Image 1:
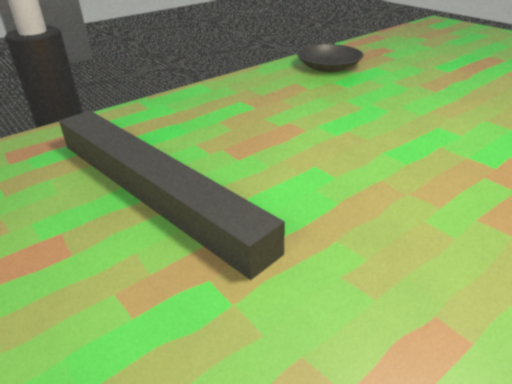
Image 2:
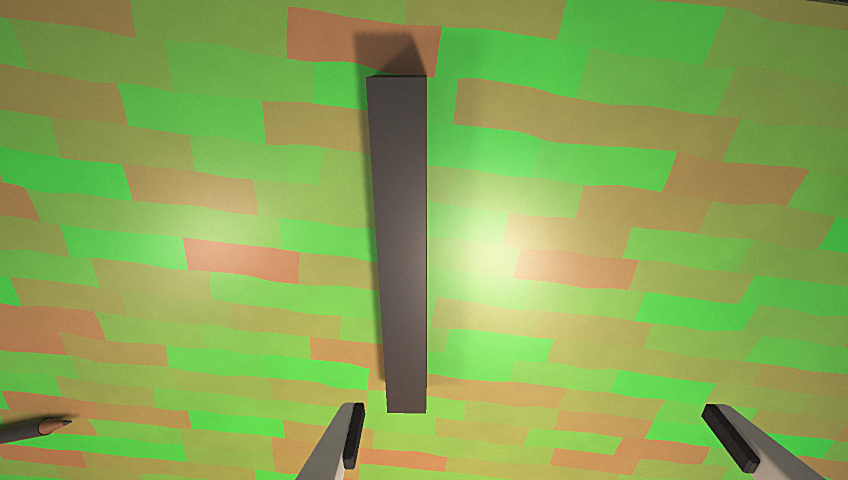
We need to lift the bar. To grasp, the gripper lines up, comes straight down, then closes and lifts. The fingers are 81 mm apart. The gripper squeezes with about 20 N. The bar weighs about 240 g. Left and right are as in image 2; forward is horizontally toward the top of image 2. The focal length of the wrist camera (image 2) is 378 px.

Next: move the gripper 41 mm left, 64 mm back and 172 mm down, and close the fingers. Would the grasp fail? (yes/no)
no

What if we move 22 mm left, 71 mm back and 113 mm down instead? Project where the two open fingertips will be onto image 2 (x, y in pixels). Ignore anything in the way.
(367, 334) and (504, 334)

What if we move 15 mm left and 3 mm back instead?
(305, 414) and (635, 416)

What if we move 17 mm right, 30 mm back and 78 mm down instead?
(432, 315) and (609, 314)

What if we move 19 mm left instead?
(288, 405) and (621, 407)

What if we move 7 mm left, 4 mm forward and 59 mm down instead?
(370, 270) and (585, 269)

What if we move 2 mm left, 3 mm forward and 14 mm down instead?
(365, 355) and (664, 355)

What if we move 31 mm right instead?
(490, 410) and (834, 411)

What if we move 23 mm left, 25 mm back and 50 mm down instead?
(333, 344) and (539, 344)
